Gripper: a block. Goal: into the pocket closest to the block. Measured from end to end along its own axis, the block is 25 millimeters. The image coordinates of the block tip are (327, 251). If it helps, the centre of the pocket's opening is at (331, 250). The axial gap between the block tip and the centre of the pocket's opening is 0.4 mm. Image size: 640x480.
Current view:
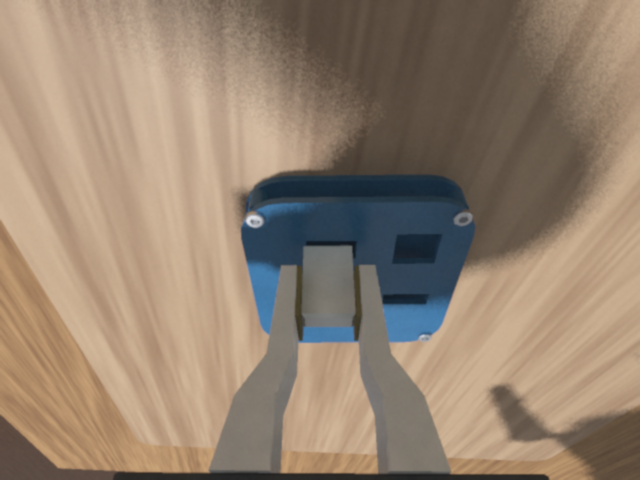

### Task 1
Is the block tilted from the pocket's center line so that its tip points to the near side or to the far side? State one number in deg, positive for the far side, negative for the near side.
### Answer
-6

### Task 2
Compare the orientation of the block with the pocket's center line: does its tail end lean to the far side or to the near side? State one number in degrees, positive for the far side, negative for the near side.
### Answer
6

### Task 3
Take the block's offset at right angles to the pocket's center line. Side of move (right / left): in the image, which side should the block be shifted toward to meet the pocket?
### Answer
Right

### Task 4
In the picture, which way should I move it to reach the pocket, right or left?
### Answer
right

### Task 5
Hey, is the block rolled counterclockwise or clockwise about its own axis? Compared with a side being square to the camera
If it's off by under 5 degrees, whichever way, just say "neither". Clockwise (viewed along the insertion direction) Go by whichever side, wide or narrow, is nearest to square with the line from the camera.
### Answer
neither

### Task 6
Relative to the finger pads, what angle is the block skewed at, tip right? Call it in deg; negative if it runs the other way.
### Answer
0
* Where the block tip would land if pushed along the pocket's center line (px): (327, 250)
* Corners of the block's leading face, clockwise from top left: (306, 246), (348, 245), (348, 256), (307, 256)
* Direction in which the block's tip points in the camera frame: [0.00, -0.79, 0.62]
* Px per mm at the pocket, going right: 3.2
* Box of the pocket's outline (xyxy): [305, 240, 356, 258]
